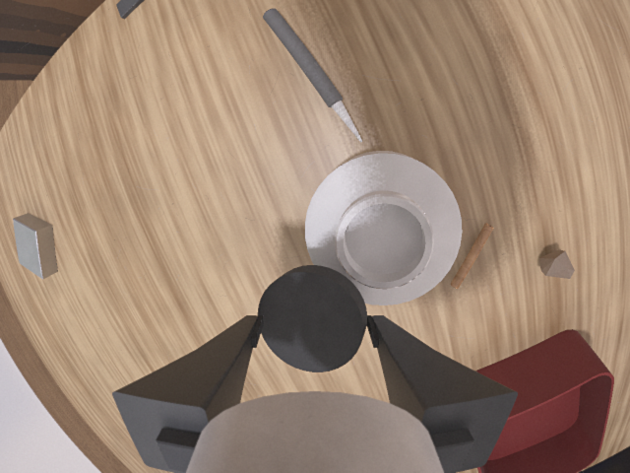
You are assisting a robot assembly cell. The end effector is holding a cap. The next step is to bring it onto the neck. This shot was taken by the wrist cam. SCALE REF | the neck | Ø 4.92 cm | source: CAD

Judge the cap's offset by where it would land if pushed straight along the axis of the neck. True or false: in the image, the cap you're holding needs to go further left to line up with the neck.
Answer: False

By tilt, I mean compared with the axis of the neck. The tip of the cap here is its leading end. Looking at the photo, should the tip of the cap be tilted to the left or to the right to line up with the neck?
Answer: To the left.

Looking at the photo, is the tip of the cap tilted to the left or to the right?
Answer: To the right.

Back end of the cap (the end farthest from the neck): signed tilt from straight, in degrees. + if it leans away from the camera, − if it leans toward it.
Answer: -7°

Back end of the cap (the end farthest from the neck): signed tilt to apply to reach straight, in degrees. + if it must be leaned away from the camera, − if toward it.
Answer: 7°

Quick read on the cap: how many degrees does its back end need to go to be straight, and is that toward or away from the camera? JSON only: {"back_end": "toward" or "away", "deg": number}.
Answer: {"back_end": "away", "deg": 7}

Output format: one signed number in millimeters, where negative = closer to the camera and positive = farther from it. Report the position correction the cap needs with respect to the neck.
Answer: -41
